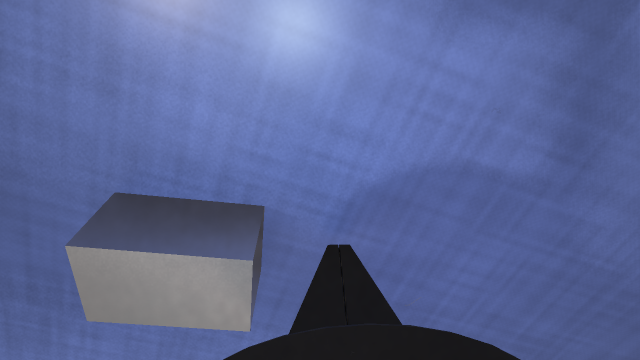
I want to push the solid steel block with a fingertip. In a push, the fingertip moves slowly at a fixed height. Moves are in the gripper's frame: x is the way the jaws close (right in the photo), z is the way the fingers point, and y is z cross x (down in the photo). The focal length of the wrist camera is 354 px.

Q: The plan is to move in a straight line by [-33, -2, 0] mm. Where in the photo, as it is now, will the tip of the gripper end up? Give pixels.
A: [249, 247]

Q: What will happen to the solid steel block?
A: It slides along with almost no turn.
